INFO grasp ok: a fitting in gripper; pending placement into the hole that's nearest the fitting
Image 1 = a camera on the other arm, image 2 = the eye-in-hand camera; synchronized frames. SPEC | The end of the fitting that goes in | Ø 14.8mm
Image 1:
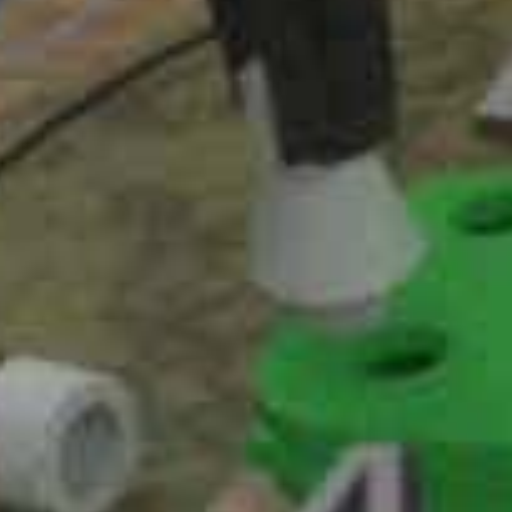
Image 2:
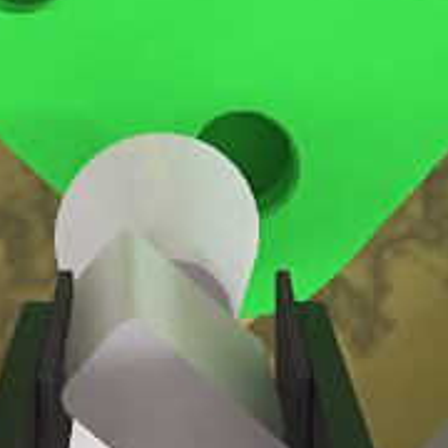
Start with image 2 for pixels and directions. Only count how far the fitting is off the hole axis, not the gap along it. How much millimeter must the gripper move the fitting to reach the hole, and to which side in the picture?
14.2 mm to the right
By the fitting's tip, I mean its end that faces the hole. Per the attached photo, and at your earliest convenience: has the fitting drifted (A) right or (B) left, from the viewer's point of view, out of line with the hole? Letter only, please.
B
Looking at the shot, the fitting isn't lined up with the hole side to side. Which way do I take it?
Right
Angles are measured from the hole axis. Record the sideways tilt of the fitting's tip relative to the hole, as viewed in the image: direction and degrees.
Left, 4°
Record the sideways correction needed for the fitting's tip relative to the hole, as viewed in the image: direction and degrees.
Right, 4°
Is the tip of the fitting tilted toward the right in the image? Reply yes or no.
no
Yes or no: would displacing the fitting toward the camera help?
Yes
